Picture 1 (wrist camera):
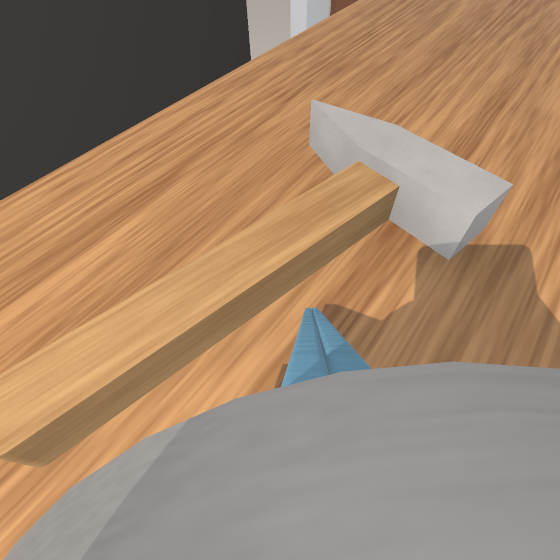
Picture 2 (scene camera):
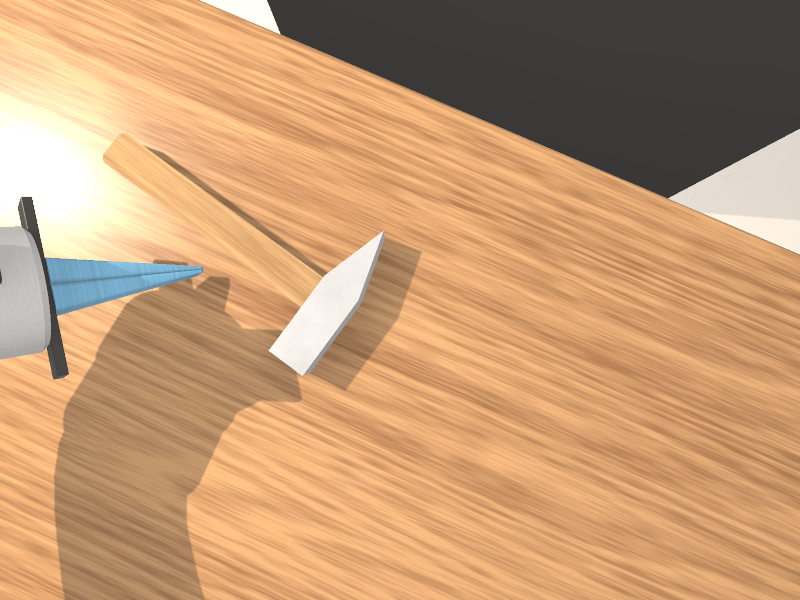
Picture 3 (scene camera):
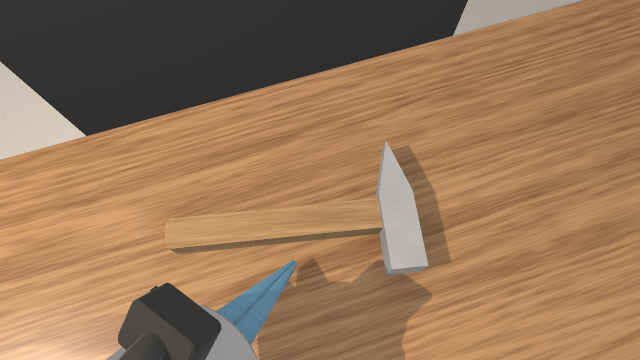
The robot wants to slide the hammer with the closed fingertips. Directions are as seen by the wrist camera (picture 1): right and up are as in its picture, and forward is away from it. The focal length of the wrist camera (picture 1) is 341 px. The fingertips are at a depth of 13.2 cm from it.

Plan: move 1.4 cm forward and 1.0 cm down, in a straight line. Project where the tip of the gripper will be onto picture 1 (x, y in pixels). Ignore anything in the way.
(309, 340)

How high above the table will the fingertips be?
-0.4 cm

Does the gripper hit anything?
Yes

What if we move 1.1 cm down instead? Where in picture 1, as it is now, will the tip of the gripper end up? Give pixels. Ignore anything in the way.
(311, 349)

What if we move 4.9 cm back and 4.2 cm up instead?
(329, 171)

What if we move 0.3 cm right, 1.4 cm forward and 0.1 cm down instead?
(314, 319)
